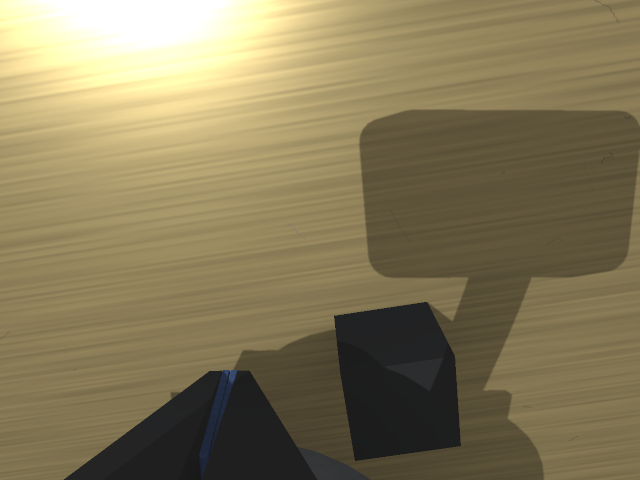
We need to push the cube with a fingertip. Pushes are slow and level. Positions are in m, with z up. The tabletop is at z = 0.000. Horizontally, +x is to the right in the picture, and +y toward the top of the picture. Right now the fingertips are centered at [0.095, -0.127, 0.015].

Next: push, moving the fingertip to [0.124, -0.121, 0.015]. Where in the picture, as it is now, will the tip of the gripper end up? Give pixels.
[352, 363]

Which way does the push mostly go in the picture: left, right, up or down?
right

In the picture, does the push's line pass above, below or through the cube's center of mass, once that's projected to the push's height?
Above it

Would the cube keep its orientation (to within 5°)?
No.
